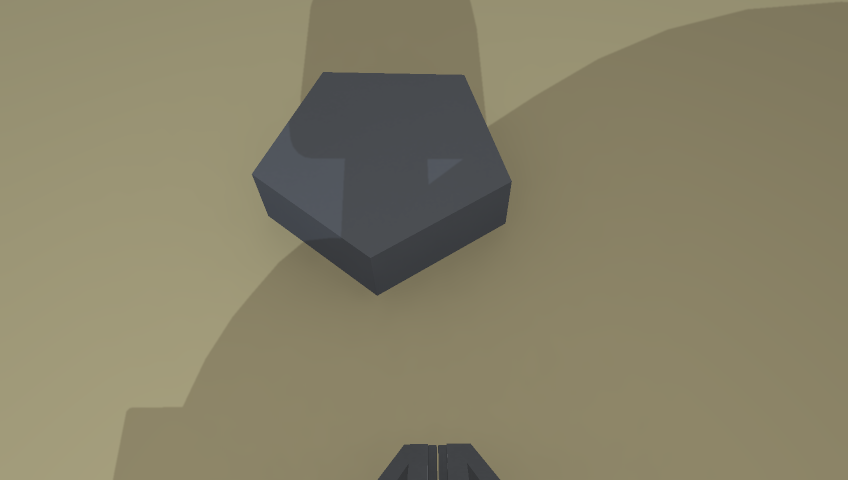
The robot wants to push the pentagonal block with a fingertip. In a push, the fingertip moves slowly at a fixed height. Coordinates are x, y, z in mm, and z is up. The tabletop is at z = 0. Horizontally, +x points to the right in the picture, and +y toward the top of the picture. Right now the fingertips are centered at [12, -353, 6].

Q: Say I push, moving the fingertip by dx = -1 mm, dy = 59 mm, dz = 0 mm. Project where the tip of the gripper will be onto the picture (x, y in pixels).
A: [430, 161]

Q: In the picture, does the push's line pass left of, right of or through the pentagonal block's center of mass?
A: Right of it

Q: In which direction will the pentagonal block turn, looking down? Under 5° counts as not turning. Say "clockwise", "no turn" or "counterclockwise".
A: counterclockwise
